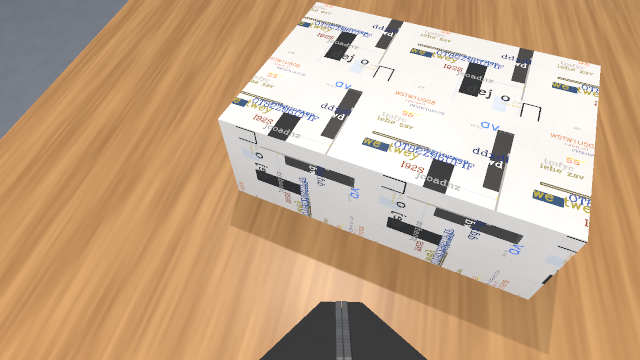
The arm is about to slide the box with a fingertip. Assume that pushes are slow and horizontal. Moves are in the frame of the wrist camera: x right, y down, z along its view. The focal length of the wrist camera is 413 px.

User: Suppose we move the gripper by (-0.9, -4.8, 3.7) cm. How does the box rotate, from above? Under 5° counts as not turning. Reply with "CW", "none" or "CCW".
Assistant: CW

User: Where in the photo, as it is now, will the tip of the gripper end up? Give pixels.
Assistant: (315, 170)
